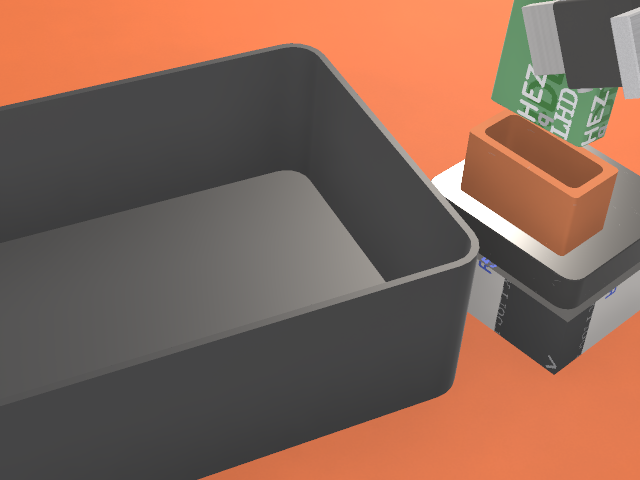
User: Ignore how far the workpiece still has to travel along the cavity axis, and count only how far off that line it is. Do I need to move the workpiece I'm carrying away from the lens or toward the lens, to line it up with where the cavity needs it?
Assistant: I need to move it toward the lens.
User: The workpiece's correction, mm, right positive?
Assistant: 1.2 mm
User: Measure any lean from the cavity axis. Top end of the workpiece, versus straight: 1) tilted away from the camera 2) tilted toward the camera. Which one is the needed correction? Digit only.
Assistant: 2
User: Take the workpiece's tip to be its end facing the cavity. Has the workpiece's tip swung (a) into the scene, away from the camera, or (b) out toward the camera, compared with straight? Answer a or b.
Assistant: b
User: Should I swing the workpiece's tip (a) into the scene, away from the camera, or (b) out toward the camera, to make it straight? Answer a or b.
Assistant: a
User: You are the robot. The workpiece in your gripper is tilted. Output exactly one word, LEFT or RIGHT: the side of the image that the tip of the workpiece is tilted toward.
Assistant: LEFT
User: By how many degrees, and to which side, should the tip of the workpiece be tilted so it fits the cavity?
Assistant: 2° to the right
